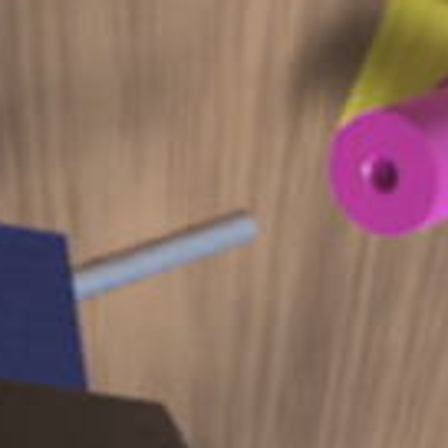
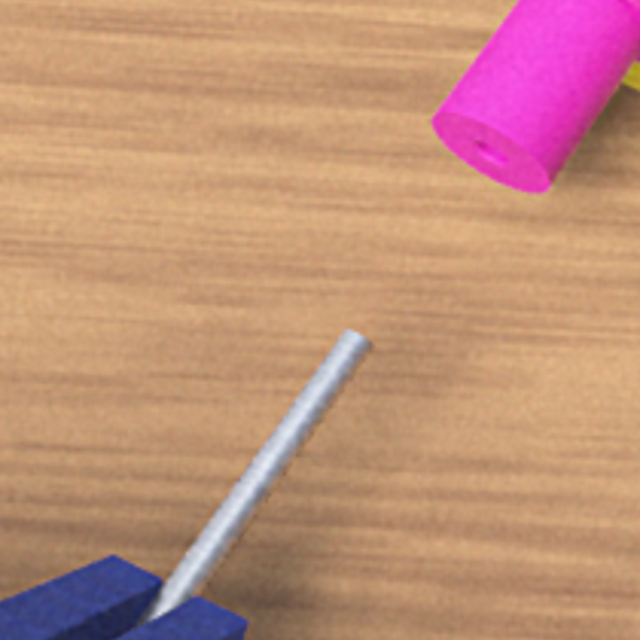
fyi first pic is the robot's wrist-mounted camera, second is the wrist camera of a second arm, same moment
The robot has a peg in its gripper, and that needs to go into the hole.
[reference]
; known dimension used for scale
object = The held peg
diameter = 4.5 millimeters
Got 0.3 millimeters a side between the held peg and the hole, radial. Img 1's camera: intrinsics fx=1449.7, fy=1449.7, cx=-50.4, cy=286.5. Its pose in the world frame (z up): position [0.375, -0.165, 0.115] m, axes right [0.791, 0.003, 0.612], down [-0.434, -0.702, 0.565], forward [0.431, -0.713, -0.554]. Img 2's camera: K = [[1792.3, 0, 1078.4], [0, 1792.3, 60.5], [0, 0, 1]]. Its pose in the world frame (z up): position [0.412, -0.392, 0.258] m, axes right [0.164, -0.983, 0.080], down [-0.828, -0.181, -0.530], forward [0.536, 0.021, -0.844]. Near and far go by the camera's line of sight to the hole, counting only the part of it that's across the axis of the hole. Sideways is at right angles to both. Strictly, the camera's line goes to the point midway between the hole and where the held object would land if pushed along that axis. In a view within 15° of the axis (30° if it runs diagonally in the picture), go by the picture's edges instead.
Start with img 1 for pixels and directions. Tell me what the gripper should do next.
It's lined up and straight, so push it straight in.

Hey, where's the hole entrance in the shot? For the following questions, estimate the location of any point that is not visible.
(381, 174)

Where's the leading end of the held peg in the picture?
(243, 225)

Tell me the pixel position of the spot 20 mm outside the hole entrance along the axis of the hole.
(295, 205)

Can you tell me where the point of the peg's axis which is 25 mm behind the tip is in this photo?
(111, 271)

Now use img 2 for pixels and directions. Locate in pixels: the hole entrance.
(490, 153)

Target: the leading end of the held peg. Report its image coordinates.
(359, 338)

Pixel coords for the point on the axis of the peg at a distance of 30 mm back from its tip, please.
(217, 540)

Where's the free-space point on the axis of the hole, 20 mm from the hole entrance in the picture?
(410, 268)

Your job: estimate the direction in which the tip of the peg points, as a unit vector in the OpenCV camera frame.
[0.39, -0.77, 0.51]

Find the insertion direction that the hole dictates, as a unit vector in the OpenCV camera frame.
[0.39, -0.76, 0.52]

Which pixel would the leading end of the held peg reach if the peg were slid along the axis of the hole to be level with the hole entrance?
(490, 152)

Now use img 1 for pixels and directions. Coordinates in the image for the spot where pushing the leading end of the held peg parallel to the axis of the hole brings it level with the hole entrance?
(382, 175)

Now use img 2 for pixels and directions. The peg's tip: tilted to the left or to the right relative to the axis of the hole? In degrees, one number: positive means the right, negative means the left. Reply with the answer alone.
0
